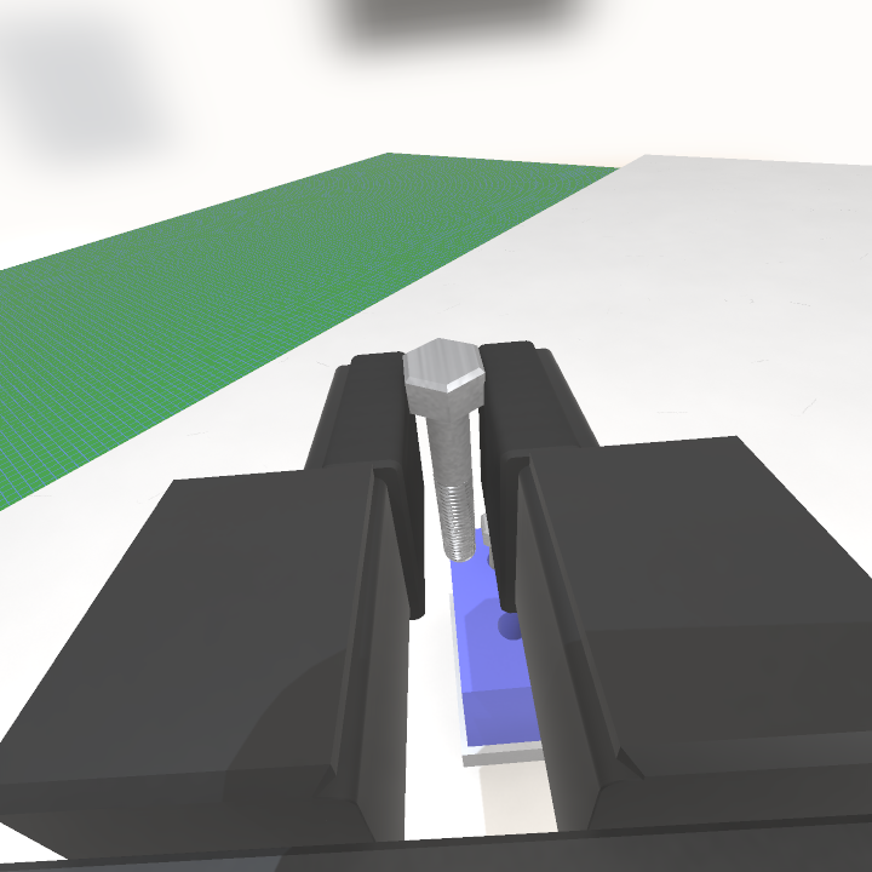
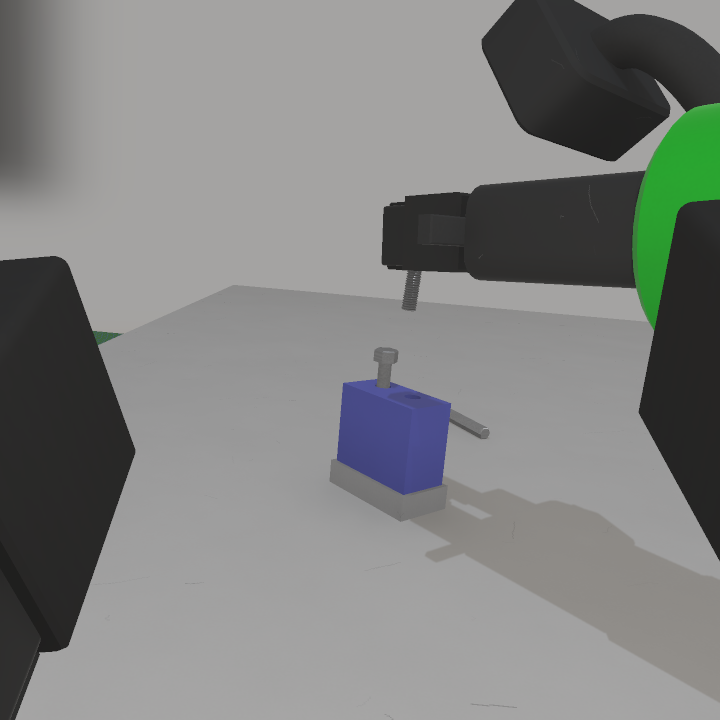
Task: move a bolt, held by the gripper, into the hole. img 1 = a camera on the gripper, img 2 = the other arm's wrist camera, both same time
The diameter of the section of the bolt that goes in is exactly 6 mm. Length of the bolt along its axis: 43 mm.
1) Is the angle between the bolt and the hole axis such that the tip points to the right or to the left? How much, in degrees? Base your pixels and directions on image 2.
left, 3°
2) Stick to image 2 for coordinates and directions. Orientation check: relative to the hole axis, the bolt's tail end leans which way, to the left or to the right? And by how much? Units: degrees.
right, 3°
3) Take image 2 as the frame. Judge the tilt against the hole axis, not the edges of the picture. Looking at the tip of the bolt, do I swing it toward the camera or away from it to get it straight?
Toward
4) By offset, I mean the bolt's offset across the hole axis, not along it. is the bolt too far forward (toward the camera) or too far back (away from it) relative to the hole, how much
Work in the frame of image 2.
too far forward, 10.7 mm
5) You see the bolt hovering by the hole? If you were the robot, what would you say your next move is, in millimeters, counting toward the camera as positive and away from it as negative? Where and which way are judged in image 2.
-10.7 mm
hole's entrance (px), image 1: (512, 625)
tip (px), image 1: (460, 548)
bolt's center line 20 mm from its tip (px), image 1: (453, 480)
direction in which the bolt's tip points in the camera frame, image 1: [0.09, 0.70, 0.71]
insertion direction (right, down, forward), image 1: [0.08, 0.76, 0.65]
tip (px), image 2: (408, 309)
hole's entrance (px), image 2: (412, 396)
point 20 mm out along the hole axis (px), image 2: (417, 350)
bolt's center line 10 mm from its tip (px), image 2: (412, 284)
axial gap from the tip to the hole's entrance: 38.0 mm
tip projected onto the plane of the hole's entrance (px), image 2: (399, 402)
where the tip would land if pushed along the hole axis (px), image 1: (467, 646)
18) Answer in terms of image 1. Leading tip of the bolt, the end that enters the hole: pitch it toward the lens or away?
Toward the lens
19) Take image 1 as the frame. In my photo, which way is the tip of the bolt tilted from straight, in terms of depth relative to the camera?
Away from the camera
